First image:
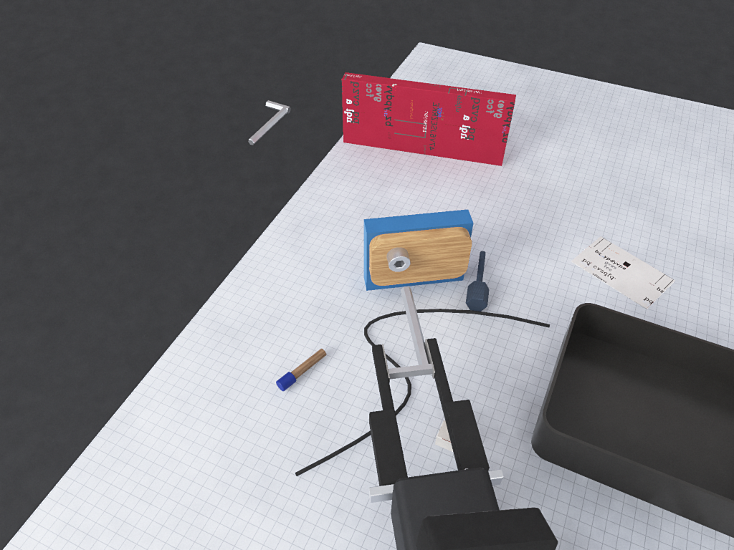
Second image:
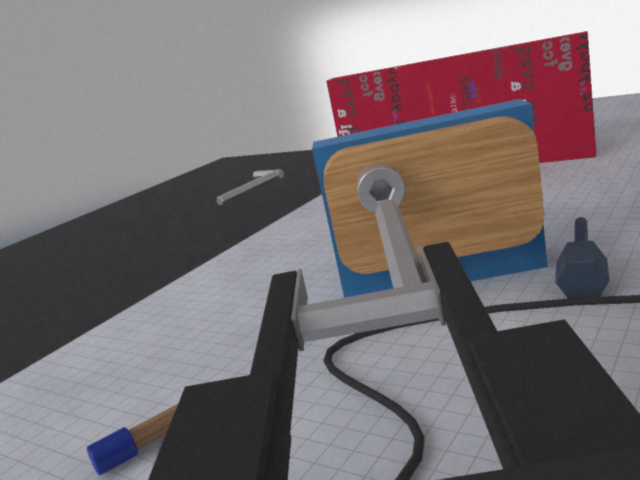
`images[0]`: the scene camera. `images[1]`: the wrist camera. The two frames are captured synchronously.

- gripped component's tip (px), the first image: (405, 289)
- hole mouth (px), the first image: (399, 264)
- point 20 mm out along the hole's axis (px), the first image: (403, 281)
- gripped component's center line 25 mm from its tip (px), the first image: (411, 311)
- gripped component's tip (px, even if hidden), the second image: (387, 210)
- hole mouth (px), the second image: (381, 190)
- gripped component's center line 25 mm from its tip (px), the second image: (393, 231)
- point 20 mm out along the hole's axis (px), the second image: (385, 203)
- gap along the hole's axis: 29.1 mm
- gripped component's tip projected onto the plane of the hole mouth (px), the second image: (381, 191)
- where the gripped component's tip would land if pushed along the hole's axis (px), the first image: (399, 264)

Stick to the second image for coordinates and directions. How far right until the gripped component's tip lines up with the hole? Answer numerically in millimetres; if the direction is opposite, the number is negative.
0.0

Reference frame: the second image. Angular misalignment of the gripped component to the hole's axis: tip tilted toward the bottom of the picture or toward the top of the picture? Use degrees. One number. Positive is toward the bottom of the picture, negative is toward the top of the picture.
0

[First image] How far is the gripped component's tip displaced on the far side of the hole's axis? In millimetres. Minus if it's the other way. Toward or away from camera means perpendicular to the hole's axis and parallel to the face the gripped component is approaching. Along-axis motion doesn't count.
+0.1
